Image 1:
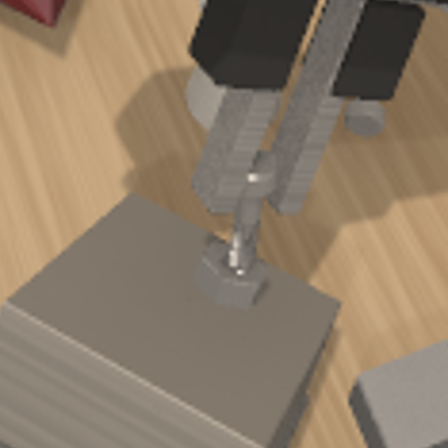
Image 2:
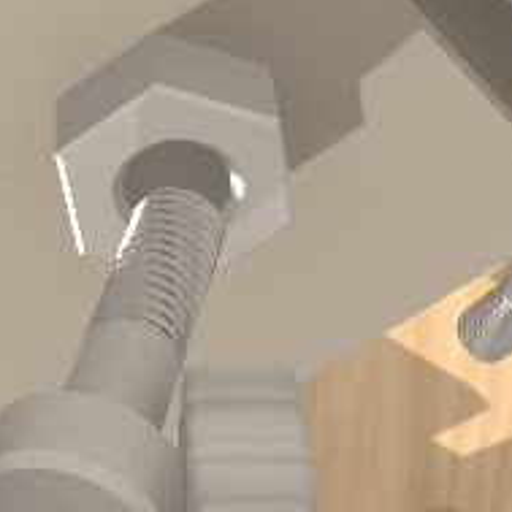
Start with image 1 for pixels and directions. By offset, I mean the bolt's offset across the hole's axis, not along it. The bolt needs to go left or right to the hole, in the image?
Left
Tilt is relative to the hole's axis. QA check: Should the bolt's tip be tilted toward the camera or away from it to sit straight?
The tip should be tilted 11° toward the camera.
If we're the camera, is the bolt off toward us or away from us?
toward us
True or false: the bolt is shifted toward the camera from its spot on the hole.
True
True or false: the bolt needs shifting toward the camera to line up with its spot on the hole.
False
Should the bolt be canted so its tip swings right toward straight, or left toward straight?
Left
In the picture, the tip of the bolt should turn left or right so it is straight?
left
